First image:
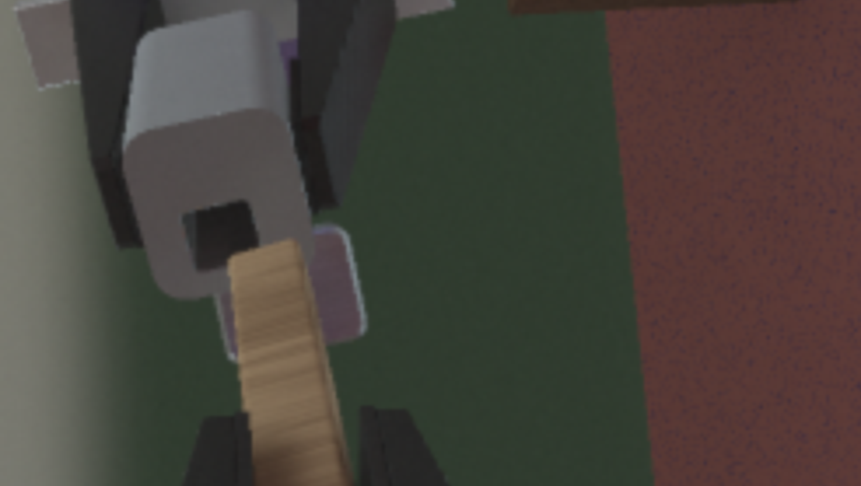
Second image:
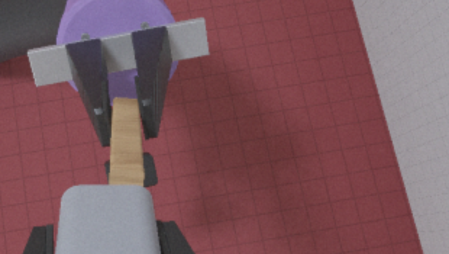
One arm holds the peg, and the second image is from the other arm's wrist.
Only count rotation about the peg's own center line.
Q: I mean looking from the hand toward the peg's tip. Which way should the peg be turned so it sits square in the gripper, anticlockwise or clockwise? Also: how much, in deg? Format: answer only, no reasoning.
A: Clockwise, 15°
